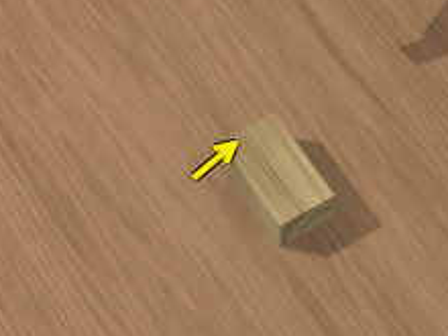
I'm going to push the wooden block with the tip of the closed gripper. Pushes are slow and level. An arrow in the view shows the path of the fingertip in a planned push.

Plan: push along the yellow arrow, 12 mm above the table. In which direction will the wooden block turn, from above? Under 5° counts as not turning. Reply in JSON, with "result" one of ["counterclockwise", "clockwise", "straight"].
{"result": "clockwise"}
